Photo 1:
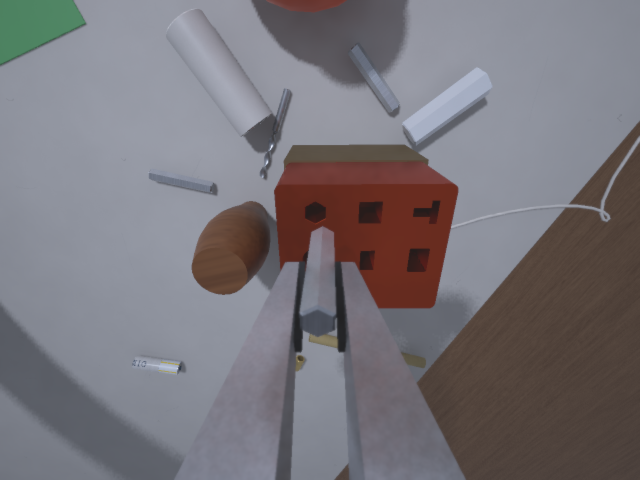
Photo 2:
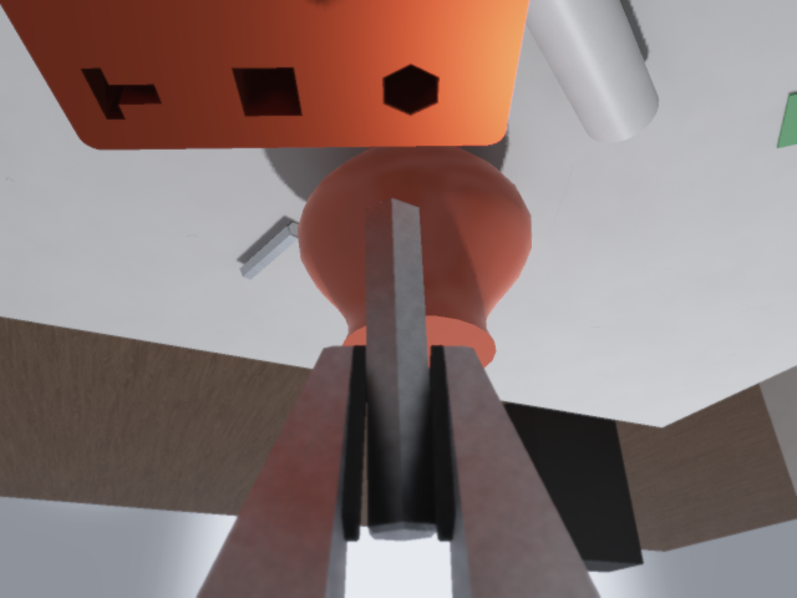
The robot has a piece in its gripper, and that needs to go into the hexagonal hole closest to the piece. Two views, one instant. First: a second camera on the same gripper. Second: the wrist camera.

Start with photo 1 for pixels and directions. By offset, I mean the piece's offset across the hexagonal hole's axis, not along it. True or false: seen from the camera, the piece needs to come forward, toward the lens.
False
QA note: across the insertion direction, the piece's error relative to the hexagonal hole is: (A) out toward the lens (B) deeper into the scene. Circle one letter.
A
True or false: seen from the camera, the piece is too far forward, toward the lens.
True
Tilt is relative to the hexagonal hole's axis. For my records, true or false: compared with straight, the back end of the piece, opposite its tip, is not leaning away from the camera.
True
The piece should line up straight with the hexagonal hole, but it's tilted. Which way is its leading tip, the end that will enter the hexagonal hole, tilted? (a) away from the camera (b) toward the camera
a
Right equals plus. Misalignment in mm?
3.7 mm
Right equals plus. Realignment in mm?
-3.7 mm
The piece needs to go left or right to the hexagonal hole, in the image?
Left
